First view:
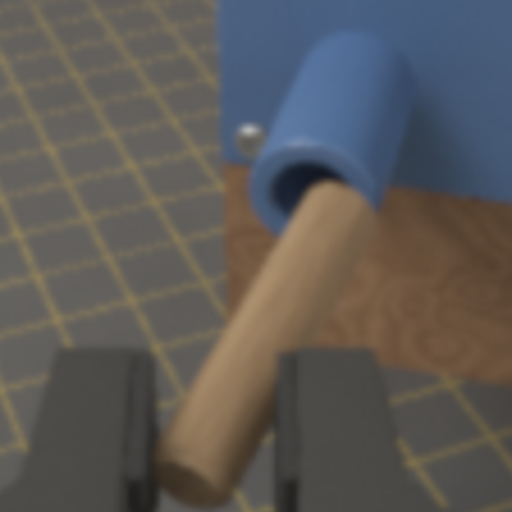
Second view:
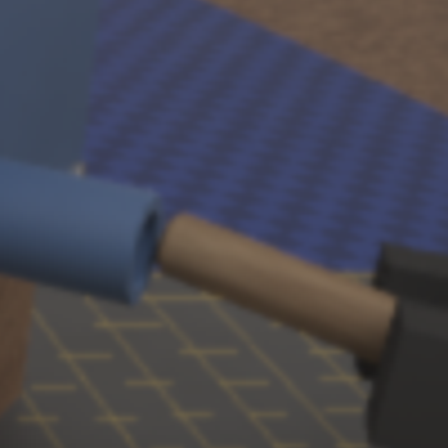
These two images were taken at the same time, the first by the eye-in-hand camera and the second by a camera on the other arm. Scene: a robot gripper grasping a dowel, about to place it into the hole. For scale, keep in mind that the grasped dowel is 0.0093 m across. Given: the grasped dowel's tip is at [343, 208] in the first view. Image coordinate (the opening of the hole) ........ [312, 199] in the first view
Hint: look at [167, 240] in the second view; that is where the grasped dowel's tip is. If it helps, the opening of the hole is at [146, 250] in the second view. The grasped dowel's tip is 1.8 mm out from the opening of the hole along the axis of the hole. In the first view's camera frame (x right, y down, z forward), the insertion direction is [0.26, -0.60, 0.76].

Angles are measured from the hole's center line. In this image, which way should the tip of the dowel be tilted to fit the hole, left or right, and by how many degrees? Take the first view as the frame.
Left, 6 degrees
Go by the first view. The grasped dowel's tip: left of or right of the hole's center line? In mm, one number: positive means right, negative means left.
+4.0
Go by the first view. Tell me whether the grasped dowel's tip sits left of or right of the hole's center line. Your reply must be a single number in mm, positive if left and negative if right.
-4.0
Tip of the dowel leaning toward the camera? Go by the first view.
Yes
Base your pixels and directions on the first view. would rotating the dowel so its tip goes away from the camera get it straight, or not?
yes
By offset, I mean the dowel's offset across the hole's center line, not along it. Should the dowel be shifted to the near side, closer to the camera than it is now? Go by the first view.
No
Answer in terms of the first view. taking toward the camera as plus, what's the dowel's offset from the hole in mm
+1.7 mm
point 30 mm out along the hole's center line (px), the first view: [248, 356]
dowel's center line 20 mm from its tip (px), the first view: [280, 320]
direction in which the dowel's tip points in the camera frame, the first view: [0.40, -0.65, 0.65]
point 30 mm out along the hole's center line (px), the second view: [354, 300]
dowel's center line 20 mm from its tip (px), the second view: [294, 293]
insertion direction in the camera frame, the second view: [-0.89, -0.24, 0.39]
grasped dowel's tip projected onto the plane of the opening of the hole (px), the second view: [155, 238]
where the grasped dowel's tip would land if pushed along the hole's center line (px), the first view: [346, 200]
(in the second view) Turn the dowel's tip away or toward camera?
toward
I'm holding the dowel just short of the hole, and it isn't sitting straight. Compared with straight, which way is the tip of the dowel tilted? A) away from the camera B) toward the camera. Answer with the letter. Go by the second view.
A
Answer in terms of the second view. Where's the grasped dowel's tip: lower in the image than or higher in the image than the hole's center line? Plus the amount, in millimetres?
higher, 1.9 mm
